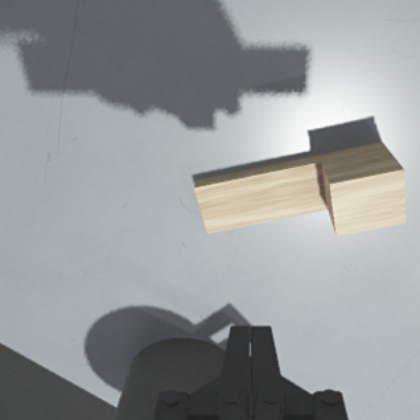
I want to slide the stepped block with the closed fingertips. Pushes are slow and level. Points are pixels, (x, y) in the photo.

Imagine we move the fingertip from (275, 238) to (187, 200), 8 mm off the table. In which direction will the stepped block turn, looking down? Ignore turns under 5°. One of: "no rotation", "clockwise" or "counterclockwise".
clockwise
